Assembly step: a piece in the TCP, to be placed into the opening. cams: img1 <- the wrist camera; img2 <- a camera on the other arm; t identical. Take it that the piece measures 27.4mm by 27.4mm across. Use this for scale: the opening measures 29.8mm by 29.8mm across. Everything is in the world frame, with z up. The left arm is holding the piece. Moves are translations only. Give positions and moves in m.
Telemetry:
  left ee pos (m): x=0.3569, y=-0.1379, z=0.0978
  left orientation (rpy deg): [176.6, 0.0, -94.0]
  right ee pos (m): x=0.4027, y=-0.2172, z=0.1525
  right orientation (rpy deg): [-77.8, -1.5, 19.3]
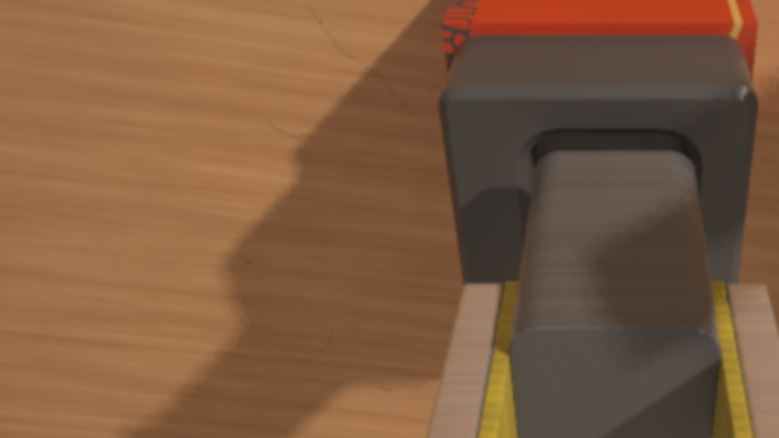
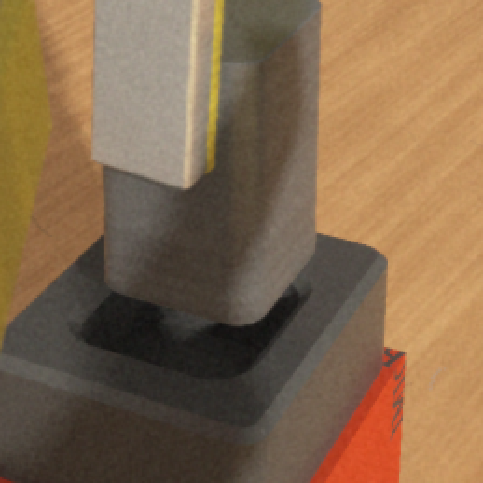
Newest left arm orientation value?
[176.6, 0.0, -94.0]

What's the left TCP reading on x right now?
0.3569
